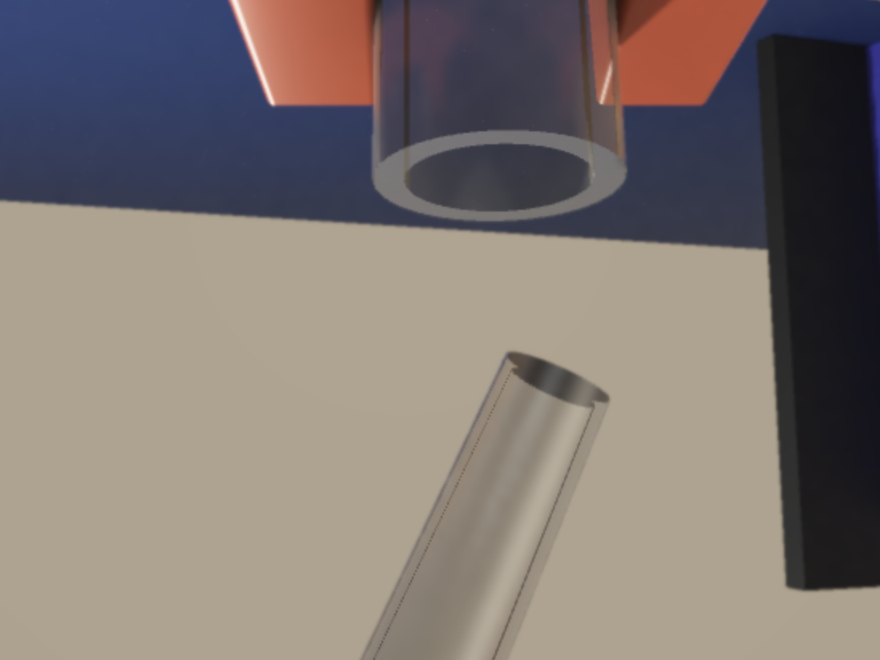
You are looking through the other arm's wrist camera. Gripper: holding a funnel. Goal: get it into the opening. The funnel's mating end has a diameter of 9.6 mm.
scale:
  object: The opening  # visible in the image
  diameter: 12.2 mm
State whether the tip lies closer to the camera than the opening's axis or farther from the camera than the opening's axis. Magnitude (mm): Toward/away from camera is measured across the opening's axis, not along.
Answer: 9 mm farther
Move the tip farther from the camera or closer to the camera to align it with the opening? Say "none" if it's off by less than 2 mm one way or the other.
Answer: closer
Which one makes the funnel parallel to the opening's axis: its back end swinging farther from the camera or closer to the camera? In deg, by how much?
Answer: 0 degrees
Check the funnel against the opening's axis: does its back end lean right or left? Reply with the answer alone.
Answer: left
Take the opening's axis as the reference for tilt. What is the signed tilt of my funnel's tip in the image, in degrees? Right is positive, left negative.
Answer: 25°
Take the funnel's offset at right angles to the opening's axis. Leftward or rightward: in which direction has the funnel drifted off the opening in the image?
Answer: Rightward
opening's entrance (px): (498, 179)
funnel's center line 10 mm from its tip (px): (497, 514)
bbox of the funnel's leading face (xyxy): [505, 351, 610, 402]
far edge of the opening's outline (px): (501, 211)
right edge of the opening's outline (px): (594, 176)
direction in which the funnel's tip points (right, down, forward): [0.43, -0.87, 0.26]
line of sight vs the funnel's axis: 79 degrees
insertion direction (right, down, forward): [0.00, -0.94, 0.34]
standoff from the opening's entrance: 11 mm
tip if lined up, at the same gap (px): (503, 348)
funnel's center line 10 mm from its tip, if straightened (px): (564, 528)
